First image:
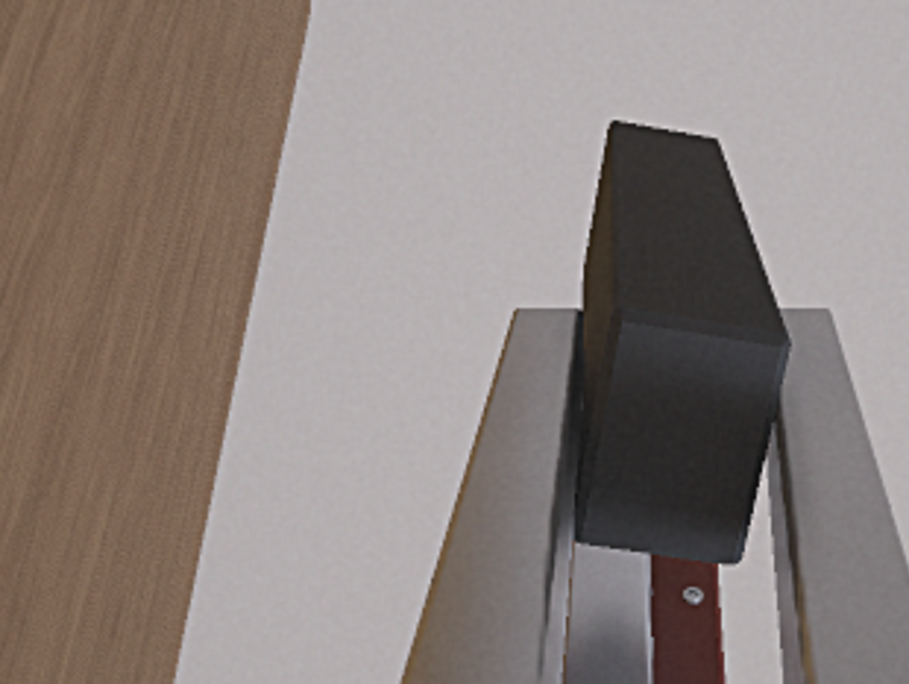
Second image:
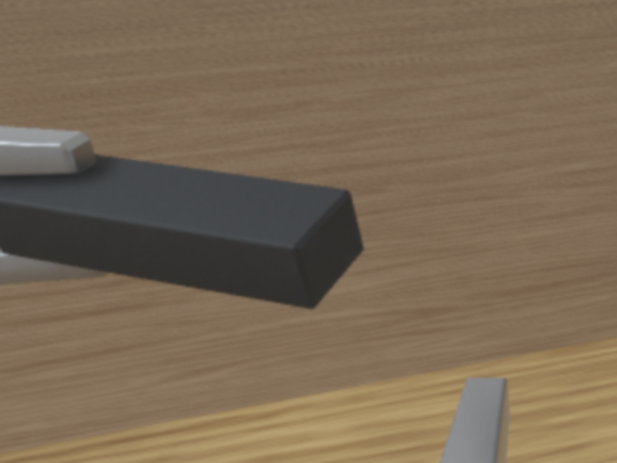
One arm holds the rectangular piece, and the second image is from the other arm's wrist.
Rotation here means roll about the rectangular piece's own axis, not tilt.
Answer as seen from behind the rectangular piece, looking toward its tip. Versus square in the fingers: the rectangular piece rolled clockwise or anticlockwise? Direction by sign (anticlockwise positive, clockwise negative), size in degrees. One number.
-11

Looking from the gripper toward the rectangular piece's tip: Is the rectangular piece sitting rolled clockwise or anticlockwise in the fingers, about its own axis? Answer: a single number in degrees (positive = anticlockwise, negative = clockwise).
-11
